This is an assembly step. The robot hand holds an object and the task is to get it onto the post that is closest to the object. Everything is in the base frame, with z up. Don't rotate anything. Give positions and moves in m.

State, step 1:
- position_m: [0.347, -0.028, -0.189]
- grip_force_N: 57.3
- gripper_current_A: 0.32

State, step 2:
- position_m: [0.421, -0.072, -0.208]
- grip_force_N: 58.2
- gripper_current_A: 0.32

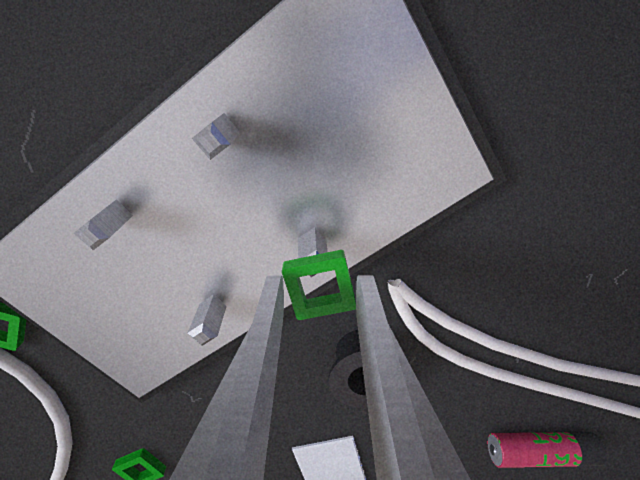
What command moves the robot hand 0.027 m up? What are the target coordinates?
[0.421, -0.072, -0.181]
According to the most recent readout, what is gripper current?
0.32 A
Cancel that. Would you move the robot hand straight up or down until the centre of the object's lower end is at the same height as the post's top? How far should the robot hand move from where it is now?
[0.000, 0.000, -0.001]
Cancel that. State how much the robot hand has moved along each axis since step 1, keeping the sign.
[0.074, -0.044, -0.019]
